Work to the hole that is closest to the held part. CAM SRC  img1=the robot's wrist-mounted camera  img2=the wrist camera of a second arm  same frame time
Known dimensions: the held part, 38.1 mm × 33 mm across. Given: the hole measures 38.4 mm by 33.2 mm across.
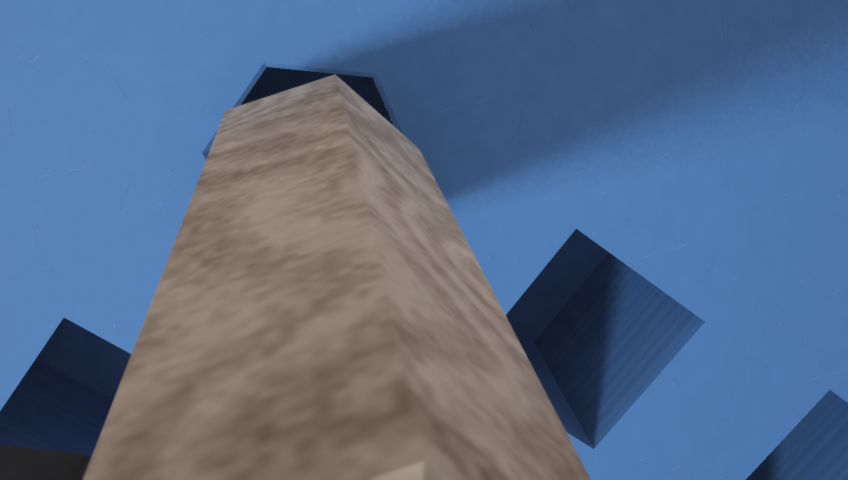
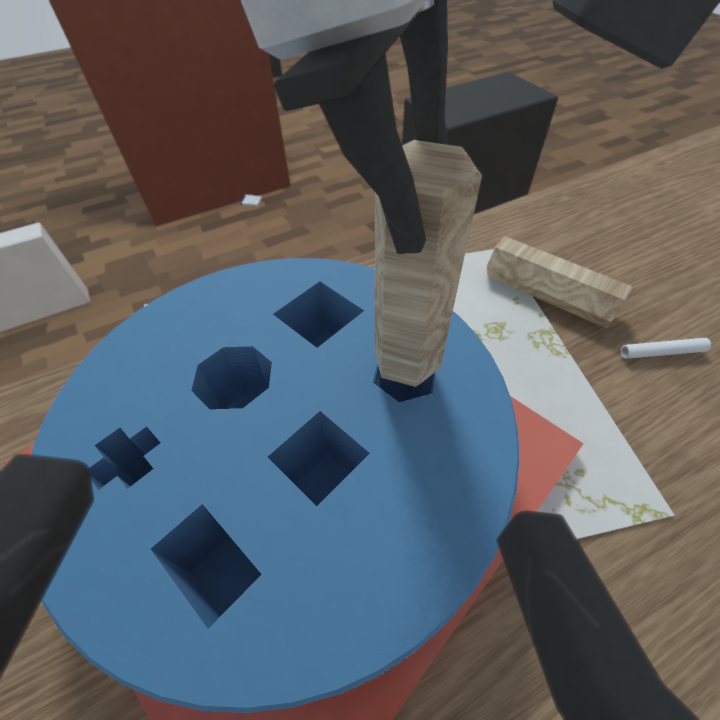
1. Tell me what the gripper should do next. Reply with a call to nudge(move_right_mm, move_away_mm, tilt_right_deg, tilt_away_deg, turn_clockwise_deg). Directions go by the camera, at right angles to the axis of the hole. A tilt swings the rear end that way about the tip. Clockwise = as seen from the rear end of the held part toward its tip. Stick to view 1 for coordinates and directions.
nudge(0.1, 0.0, 0, 0, 24)
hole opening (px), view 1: [312, 161]
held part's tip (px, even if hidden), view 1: [313, 181]
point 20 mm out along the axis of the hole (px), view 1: [314, 193]
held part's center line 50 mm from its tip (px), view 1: [319, 299]
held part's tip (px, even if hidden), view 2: [406, 360]
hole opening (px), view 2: [405, 374]
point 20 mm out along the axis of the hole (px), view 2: [407, 352]
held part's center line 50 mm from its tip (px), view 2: [413, 294]
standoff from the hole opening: 12.9 mm
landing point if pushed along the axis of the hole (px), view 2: [405, 373]
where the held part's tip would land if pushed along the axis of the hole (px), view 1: [312, 161]
